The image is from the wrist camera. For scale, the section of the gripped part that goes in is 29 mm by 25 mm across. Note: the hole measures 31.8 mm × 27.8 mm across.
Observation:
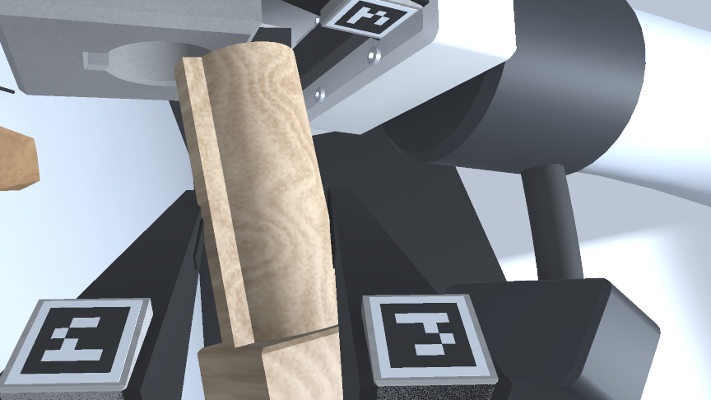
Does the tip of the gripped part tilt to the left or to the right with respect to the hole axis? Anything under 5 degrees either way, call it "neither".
left
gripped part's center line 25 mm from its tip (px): (263, 163)
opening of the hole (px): (164, 65)

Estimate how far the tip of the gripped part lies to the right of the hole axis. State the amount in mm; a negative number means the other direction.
19.0

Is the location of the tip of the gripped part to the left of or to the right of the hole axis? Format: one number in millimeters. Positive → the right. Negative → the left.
19.0
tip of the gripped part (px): (243, 64)
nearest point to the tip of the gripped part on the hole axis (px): (165, 74)

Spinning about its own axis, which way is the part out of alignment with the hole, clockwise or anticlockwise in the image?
It's out clockwise.

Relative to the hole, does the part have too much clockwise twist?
Yes.
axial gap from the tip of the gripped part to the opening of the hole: 2.4 mm
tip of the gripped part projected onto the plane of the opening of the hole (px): (243, 54)

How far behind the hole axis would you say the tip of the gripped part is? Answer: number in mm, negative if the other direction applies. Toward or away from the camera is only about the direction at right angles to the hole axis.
-7.1
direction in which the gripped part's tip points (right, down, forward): [-0.21, -0.97, 0.16]
